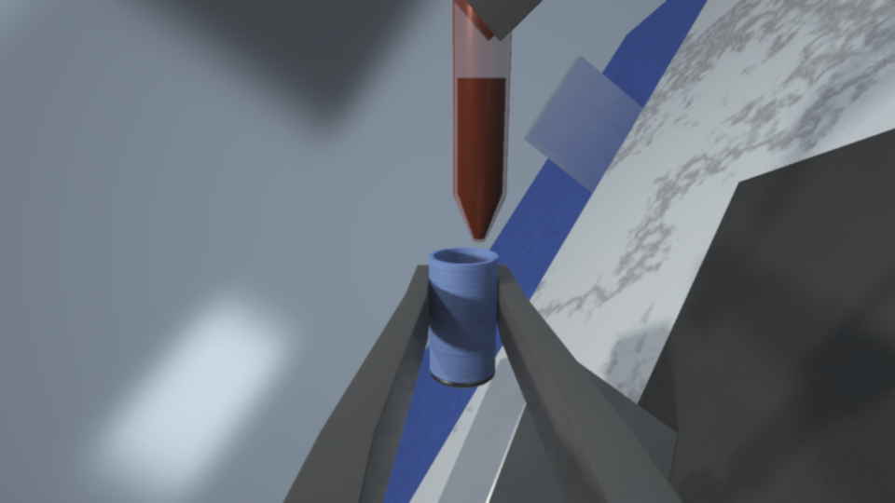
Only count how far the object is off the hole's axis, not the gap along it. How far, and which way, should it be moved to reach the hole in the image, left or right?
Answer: 4.5 mm left
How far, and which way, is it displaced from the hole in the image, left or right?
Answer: 4.5 mm right
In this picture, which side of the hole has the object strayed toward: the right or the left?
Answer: It has strayed toward the right.
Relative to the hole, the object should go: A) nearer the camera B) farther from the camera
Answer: B
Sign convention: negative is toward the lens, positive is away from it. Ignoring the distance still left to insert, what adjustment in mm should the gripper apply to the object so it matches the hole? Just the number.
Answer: 5.0
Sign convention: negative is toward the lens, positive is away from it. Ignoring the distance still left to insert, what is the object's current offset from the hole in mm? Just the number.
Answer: -5.0
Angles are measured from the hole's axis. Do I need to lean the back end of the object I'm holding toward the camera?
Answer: No.
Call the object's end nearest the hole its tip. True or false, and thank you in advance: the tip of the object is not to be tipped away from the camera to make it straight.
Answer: True
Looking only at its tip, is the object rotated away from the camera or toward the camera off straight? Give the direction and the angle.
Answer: Away from the camera, 5°
